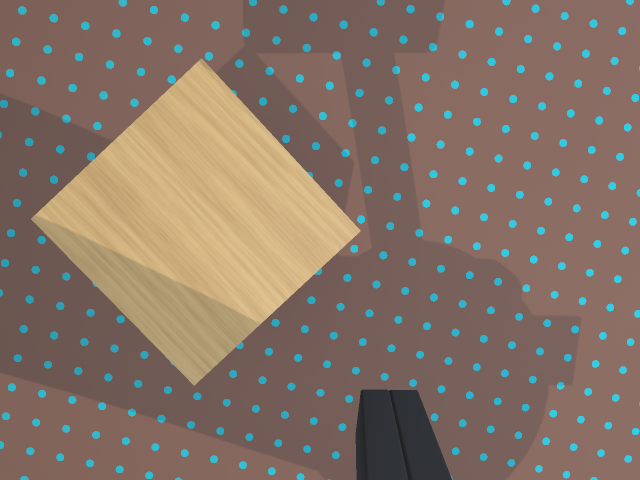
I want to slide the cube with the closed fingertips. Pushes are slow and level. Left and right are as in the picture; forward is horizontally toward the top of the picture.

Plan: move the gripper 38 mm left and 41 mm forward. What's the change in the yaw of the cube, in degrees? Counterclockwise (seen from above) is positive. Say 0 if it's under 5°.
0

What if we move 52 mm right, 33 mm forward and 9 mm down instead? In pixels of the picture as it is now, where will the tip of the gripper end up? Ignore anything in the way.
(562, 275)
